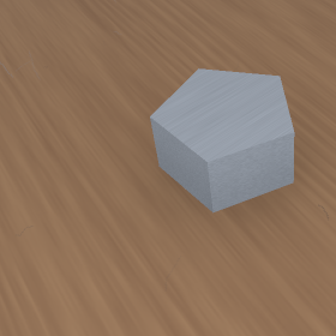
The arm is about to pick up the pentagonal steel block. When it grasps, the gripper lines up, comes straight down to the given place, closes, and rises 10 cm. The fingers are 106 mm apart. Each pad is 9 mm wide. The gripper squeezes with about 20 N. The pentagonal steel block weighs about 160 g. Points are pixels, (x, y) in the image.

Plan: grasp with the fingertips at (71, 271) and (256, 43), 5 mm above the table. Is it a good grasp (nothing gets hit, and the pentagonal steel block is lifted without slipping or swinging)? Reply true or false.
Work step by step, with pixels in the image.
Way in: clear.
The fingers overlap it by 14 mm from their tips.
Width at the pads: 28 mm
Once gripped, the pads press on it about 20° from head-on.
Weight: about 160 g
Center of mass: (228, 134), 16 mm horizontally from the middle of where it's gripped
The pads can hold that.
Answer: true
